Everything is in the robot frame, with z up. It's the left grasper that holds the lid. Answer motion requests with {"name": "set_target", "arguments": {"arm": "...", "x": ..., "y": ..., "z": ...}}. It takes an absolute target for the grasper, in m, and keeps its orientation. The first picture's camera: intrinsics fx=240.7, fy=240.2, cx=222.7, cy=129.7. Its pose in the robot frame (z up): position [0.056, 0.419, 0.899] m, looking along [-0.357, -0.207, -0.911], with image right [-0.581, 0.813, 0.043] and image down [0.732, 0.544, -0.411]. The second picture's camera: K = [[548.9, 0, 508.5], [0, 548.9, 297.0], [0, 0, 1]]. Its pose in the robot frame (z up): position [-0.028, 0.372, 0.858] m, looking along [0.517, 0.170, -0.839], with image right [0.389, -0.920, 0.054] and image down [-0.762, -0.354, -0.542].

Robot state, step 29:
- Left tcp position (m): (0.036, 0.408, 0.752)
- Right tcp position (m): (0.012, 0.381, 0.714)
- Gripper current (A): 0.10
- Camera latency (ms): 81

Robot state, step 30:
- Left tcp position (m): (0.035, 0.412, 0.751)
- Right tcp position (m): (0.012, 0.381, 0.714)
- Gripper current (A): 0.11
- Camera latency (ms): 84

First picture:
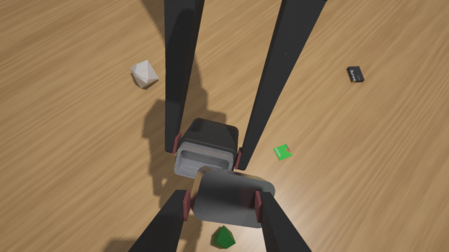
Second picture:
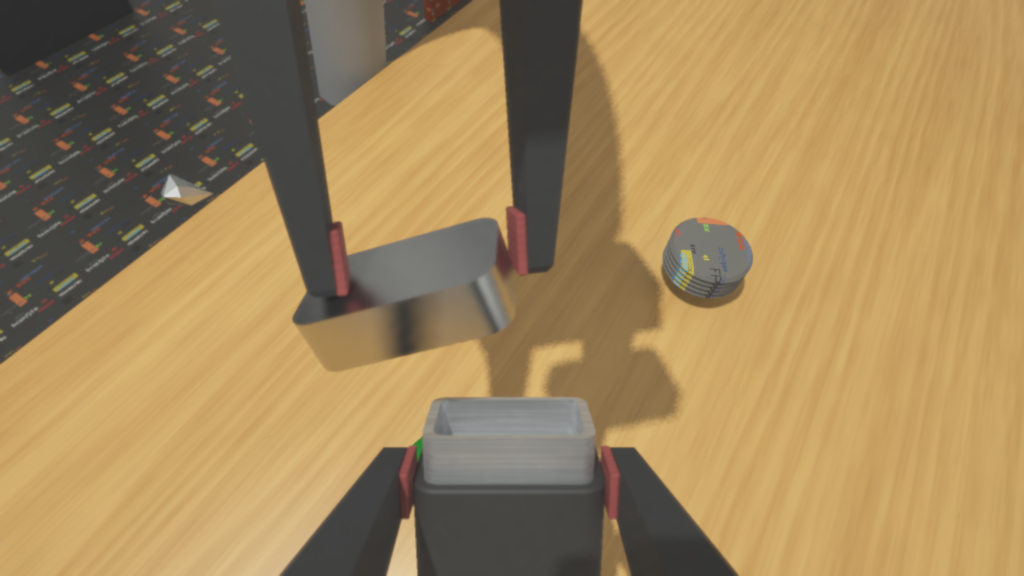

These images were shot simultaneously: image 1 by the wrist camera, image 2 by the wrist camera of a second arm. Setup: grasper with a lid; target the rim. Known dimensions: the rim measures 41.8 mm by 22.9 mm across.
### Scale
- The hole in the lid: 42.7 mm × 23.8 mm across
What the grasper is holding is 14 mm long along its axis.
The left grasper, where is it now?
(0.035, 0.412, 0.751)

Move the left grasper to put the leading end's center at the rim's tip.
{"name": "set_target", "arguments": {"arm": "left", "x": 0.027, "y": 0.385, "z": 0.732}}

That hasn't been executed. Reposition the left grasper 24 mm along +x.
{"name": "set_target", "arguments": {"arm": "left", "x": 0.059, "y": 0.412, "z": 0.751}}
